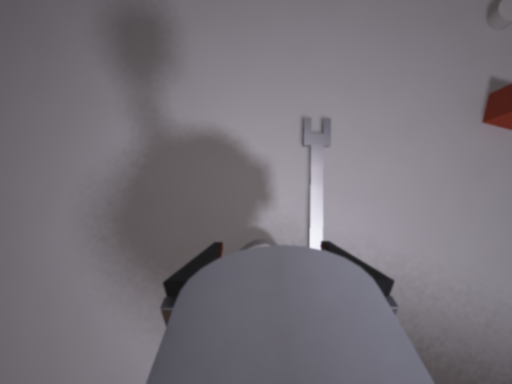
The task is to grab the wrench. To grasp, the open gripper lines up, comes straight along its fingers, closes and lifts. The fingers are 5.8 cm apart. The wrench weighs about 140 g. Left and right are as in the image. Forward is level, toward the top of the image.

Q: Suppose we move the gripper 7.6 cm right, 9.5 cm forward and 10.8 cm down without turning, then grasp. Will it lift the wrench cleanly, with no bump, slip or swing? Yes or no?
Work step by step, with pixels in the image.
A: Open fingertips: (308, 139) and (362, 138)
Their height above the table: 0.4 cm
Way in: a finger hits the wrench at (308, 142).
Answer: No

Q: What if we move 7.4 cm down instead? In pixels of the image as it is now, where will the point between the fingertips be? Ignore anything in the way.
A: (267, 229)
